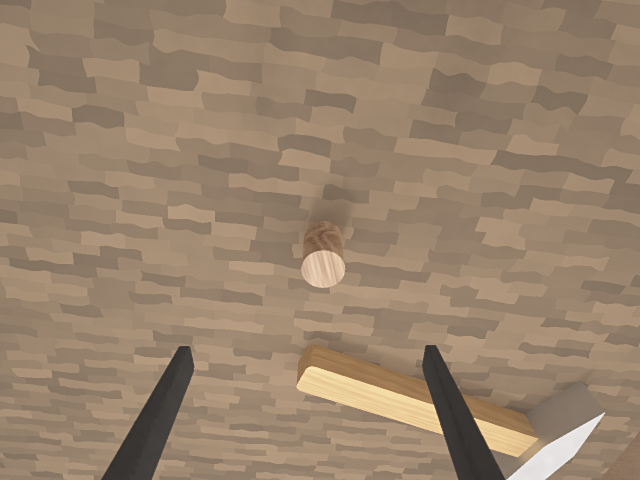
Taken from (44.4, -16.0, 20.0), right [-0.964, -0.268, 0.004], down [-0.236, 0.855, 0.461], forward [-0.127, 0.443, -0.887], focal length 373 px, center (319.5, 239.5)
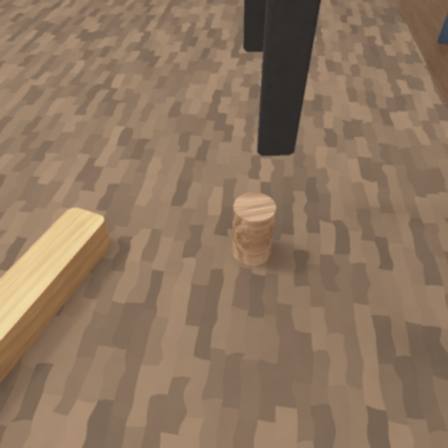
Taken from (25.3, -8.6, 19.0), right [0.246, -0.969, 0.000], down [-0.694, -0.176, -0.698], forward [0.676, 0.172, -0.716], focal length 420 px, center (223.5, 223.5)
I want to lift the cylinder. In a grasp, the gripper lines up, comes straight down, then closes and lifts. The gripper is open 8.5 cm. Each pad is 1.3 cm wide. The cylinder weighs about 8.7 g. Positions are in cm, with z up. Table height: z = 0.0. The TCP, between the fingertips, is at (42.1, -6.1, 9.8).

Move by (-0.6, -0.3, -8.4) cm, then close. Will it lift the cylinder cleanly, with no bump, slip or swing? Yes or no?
Yes
